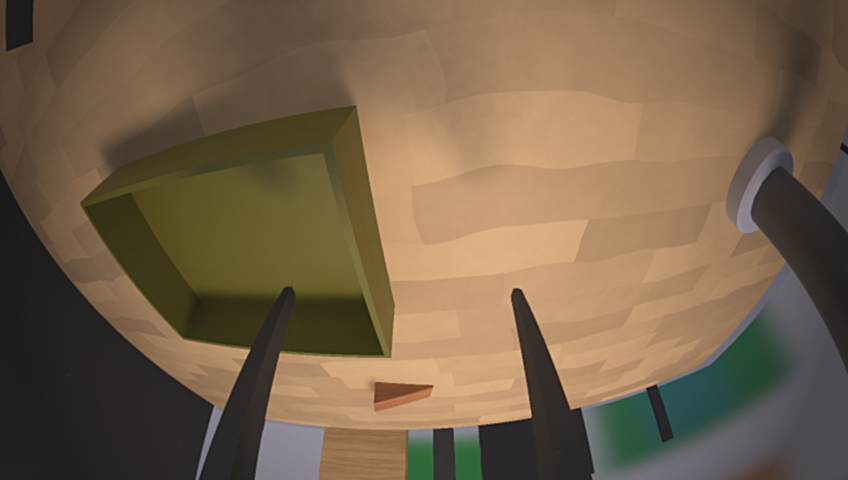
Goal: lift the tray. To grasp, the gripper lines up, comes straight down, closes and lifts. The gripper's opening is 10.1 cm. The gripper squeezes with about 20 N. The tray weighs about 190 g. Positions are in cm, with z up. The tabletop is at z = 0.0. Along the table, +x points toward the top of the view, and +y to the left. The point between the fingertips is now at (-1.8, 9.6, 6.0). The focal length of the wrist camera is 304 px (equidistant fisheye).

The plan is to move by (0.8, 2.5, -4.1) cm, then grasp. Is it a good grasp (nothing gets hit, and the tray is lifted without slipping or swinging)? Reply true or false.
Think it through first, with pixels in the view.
Open fingertips: (272, 223) and (451, 222)
Their height above the table: 1.8 cm
Way in: clear.
The fingers overlap it by 2.8 cm from their tips.
Width at the pads: 0.4 cm
Once gripped, the pads press on it head-on.
Weight: about 190 g
Center of mass: (235, 251), 10.0 cm horizontally from the middle of where it's gripped
The pads can hold that.
Answer: true
